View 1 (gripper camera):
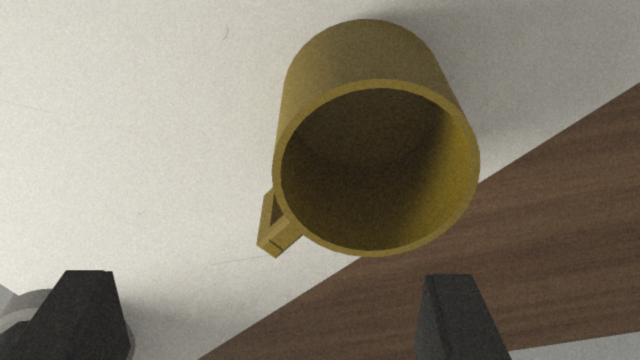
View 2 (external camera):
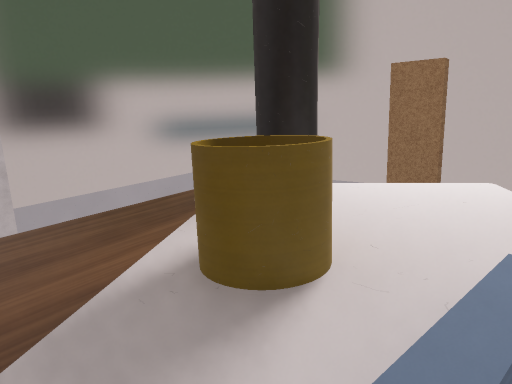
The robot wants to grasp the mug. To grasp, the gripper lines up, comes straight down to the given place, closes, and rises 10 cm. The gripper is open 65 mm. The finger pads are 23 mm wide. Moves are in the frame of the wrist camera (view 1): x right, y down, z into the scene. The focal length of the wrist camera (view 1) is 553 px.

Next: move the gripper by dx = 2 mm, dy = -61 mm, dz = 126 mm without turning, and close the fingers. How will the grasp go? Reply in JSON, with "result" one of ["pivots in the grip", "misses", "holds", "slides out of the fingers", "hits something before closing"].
{"result": "holds"}
